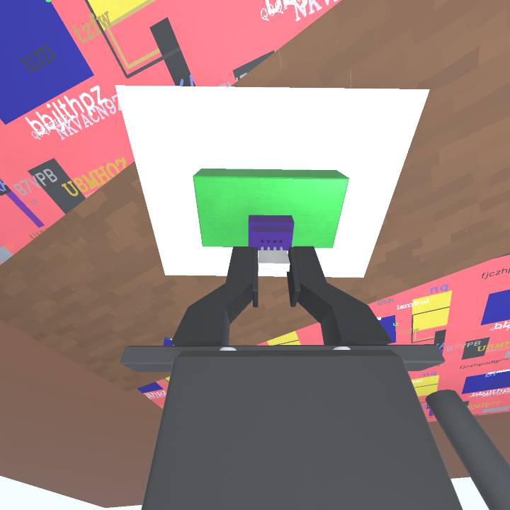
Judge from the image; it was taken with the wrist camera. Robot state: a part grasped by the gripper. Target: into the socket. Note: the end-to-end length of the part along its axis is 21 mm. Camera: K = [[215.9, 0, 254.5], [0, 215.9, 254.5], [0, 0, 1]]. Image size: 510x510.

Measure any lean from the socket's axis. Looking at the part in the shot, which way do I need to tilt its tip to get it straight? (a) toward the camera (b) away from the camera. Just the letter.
a

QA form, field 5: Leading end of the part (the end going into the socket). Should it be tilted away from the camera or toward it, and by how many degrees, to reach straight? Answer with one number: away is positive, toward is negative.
-5°

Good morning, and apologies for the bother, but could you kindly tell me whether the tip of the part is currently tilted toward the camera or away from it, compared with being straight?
Away

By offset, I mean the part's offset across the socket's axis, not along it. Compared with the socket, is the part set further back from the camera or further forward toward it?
Further back

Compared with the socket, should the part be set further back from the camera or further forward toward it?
Further forward
